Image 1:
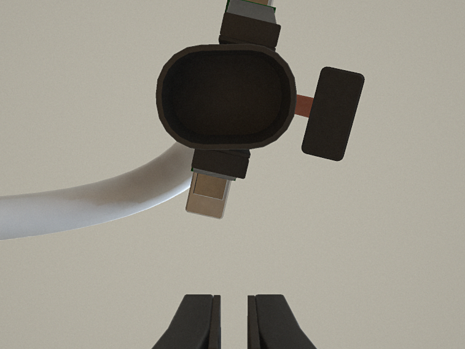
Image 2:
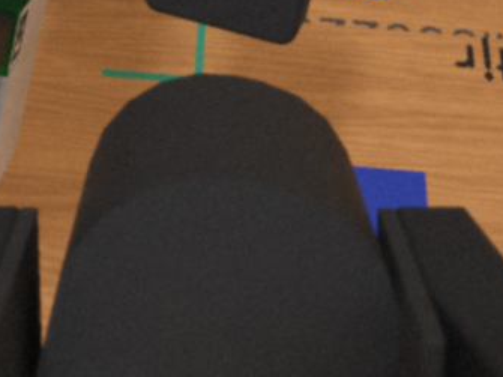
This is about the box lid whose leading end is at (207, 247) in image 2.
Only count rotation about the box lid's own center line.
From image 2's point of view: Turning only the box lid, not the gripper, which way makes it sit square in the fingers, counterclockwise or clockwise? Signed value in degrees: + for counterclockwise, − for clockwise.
14
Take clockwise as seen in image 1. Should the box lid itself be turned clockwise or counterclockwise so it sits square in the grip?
clockwise
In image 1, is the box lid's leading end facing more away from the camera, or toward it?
toward
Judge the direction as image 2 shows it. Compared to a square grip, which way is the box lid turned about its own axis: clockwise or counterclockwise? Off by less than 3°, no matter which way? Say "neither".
clockwise
